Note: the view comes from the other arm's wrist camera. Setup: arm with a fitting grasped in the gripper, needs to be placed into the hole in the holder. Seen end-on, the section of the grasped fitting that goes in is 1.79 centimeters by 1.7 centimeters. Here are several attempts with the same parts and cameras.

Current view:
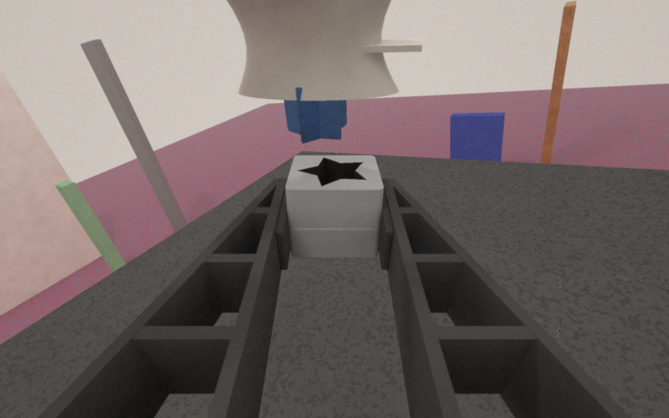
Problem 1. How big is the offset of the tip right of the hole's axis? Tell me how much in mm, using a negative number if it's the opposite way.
-4.6
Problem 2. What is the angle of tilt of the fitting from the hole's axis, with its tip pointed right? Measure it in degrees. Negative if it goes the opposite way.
2.9
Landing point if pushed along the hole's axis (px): [319, 170]

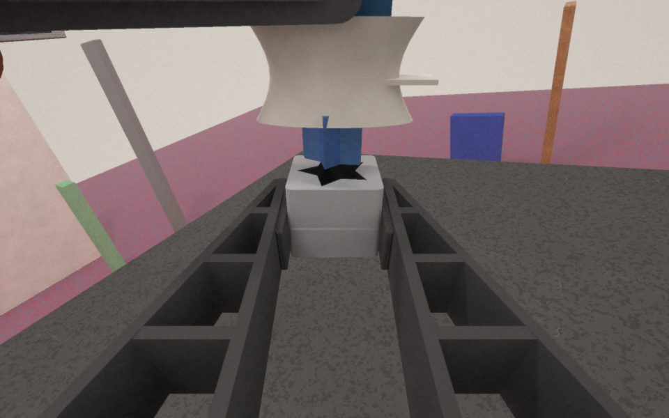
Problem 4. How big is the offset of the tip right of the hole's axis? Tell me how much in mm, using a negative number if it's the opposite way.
0.0
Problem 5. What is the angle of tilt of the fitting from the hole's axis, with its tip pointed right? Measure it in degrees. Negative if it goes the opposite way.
0.0
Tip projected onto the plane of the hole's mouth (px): [334, 170]

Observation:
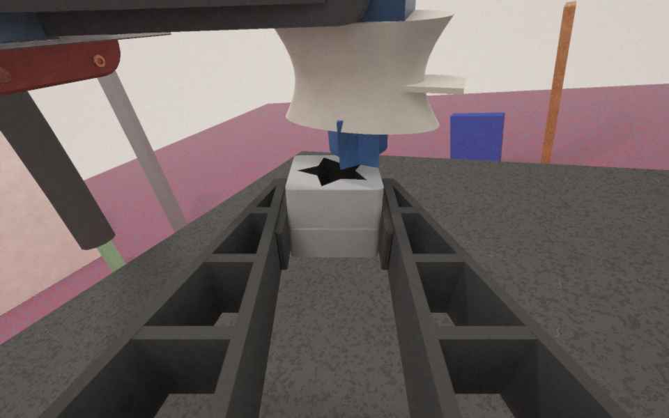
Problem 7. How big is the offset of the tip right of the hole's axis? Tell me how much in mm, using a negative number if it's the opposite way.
7.4
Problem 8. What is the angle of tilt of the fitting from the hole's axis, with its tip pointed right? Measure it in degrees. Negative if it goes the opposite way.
4.1
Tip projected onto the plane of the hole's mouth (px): [358, 169]

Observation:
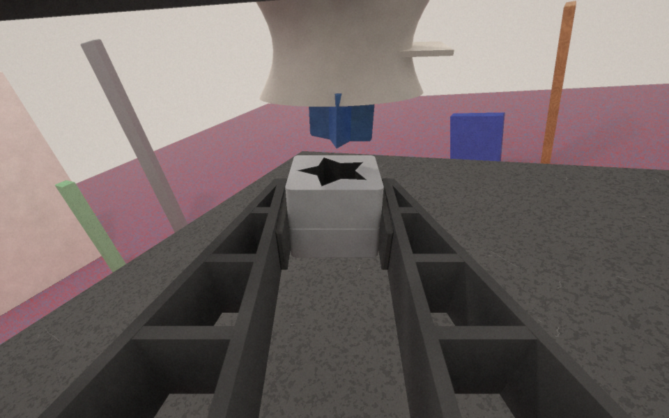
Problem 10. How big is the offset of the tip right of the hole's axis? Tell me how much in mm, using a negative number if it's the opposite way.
2.3
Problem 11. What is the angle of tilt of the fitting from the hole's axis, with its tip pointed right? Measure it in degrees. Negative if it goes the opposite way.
-0.2
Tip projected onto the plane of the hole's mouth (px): [341, 170]
